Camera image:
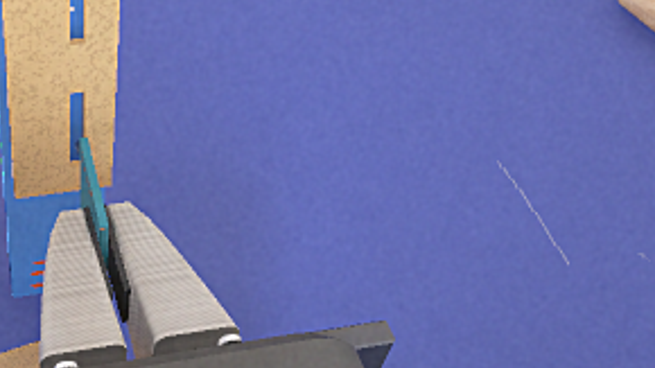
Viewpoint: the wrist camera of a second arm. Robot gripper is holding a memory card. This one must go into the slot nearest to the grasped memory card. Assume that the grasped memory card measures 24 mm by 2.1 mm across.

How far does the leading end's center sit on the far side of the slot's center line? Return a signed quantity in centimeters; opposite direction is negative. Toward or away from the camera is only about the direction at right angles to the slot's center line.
0.64

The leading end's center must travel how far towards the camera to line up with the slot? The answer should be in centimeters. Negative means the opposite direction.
0.64

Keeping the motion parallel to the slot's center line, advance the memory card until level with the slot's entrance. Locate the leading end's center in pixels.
(76, 149)

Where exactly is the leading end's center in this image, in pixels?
(83, 171)

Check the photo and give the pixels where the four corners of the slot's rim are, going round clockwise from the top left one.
(70, 93), (84, 91), (83, 165), (70, 167)

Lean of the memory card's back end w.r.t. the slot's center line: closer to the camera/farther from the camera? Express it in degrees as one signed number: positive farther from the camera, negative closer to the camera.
-1

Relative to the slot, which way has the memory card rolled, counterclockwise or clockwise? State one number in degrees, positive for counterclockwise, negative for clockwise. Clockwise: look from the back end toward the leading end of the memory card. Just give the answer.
0

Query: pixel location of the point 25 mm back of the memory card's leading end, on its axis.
(98, 240)

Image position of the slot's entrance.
(77, 130)

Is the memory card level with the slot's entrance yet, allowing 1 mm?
no

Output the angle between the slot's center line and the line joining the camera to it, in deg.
42 deg
